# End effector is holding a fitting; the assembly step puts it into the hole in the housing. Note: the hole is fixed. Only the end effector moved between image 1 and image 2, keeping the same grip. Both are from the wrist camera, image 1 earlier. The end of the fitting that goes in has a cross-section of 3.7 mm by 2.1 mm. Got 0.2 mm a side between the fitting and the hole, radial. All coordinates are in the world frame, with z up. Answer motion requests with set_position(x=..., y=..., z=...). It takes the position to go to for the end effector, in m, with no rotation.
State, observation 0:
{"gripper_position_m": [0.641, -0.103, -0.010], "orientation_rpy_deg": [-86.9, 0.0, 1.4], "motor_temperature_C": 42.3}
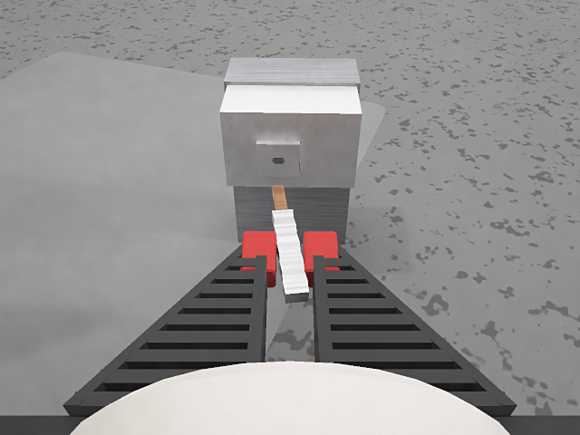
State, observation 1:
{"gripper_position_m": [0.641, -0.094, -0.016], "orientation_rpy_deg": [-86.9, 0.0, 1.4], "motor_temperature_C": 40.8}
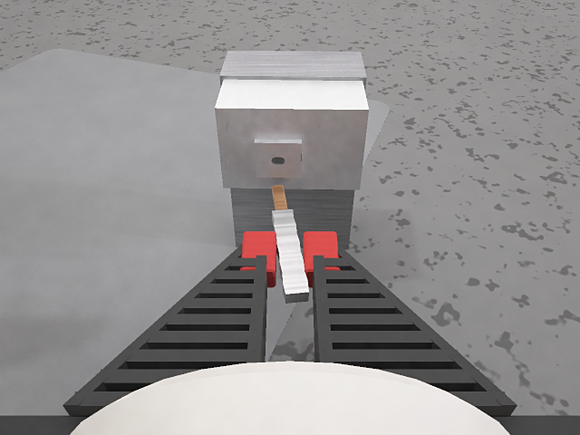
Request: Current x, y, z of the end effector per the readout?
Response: [0.641, -0.094, -0.016]
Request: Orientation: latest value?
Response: [-86.9, 0.0, 1.4]
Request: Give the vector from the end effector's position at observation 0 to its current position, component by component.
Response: [0.000, 0.009, -0.006]
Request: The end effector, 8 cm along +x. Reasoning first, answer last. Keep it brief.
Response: Now at [0.641, -0.094, -0.016]
Move by [0.080, 0.000, 0.000]
x: 0.641 + 0.080 = 0.721
y: -0.094 + 0.000 = -0.094
z: -0.016 + 0.000 = -0.016
Answer: set_position(x=0.721, y=-0.094, z=-0.016)
